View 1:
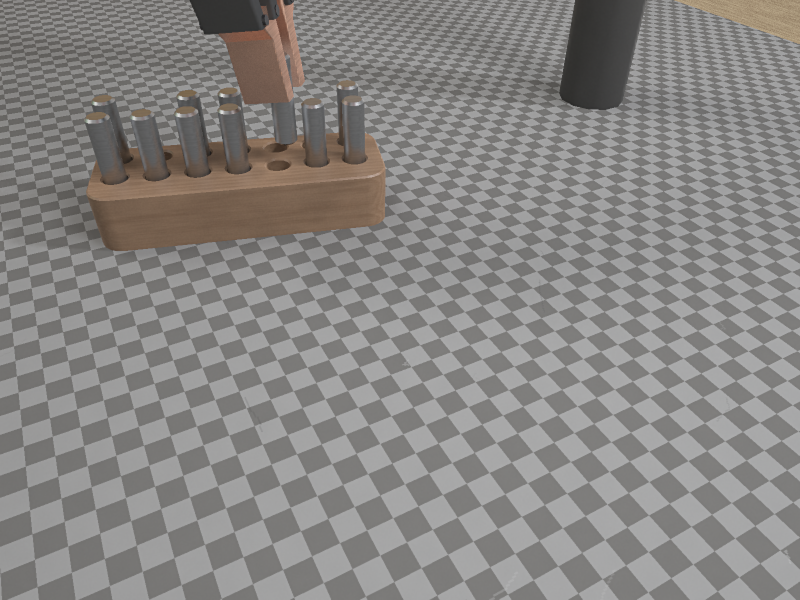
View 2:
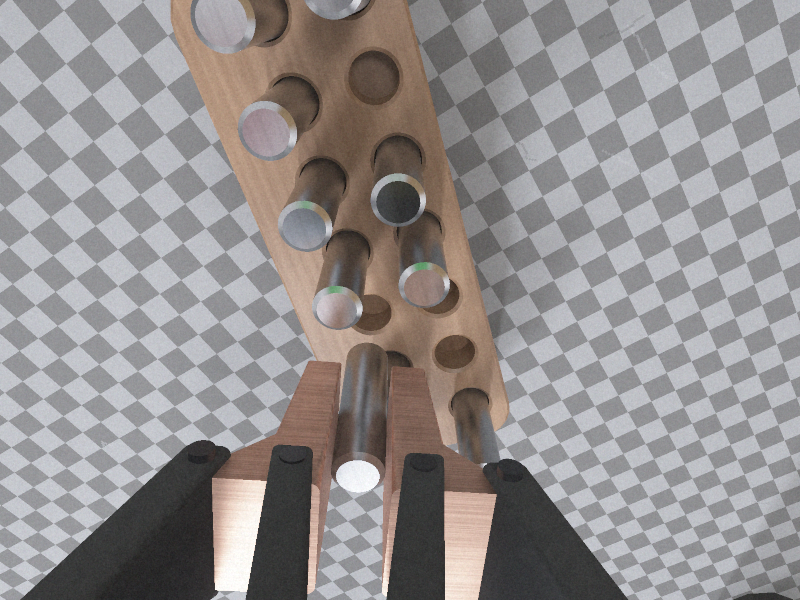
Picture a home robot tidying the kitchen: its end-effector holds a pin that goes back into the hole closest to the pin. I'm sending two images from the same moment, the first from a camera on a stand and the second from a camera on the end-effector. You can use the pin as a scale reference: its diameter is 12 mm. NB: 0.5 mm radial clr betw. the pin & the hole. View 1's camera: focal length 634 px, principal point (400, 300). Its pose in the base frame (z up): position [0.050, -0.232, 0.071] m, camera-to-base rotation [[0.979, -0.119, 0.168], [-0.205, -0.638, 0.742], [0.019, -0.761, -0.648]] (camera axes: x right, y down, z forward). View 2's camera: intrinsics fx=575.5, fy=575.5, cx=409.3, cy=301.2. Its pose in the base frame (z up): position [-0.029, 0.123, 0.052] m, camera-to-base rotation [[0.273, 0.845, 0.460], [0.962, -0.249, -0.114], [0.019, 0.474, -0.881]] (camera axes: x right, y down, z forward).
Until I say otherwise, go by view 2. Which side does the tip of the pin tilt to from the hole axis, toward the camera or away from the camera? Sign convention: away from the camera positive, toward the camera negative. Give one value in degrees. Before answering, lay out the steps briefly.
Tip at (367, 357)
30 mm back along its center line: (361, 427)
If it were straight, that would be at (361, 427)
The difference has a component of 0.0 px away from the camera
At about 3.21 px/mm, that's 0.0 / 3.21 = 0.0 mm
Its tail end leans asin(0.0 / 30) = 0° that way
Answer: 0

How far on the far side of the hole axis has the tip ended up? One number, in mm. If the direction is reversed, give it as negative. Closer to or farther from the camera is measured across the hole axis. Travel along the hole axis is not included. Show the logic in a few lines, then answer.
View 2: tip at (367, 357), hole at (370, 314)
View 1: tip at (286, 141), hole at (278, 164)
Let g be the gap along the axis, d the offset away from view 2's camera, and s the offset to the right in view 2
s ≈ 0.2 mm
In view 2 it looks 12.5 mm out along the axis: 0.49 g + 0.87 d = 12.5
In view 1 it looks 11.7 mm out along the axis: 0.88 g - 0.17 d + 0.44 s = 11.7
Solving: g = 14.4 mm, d = 6.3 mm
Answer: 6.3

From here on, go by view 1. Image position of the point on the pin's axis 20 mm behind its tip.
(282, 105)

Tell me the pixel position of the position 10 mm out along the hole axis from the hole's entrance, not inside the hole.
(276, 147)

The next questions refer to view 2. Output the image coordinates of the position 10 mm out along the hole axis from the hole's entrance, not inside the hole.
(369, 331)

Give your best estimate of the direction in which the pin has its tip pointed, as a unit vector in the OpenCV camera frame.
[-0.02, -0.47, 0.88]

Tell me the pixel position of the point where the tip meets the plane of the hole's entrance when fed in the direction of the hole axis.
(369, 331)

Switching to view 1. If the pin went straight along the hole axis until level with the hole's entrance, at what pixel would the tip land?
(289, 165)

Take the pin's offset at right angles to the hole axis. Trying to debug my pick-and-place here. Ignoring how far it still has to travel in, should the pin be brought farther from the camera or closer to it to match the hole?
Farther

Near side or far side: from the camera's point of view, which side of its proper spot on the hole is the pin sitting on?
Near side
